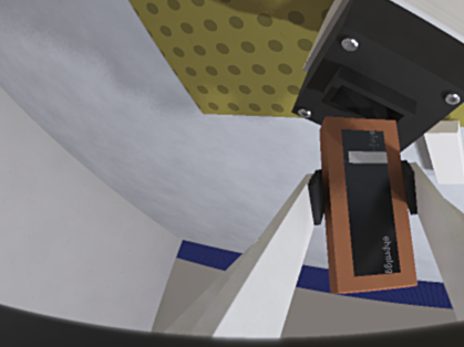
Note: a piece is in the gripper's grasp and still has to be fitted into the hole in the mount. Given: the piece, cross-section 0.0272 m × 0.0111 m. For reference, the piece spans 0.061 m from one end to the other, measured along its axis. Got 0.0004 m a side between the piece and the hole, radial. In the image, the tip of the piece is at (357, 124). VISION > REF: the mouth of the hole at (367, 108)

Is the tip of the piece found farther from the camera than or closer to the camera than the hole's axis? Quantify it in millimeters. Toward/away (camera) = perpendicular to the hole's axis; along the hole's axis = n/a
1 mm closer
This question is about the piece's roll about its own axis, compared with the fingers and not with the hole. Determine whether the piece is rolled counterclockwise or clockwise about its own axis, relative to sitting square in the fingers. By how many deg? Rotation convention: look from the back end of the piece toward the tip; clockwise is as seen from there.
20.9° clockwise
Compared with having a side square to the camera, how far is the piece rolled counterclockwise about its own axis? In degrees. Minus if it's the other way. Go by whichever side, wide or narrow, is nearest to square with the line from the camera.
-19.0
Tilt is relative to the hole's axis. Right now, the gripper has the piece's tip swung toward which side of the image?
Left
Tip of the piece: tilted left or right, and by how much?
Left by 18.0°
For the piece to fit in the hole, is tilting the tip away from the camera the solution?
Yes
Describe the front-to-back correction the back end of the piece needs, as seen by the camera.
Leaning toward the camera
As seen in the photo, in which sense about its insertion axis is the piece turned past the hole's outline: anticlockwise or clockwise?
anticlockwise
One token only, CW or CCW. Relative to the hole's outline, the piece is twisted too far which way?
CCW
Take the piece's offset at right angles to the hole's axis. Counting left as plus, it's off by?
2 mm
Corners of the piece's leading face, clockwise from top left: (326, 116), (394, 120), (384, 131), (320, 128)
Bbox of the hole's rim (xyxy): [329, 84, 404, 129]
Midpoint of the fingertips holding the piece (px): (363, 183)
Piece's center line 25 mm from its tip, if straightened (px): (342, 181)
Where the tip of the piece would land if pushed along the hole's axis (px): (362, 104)
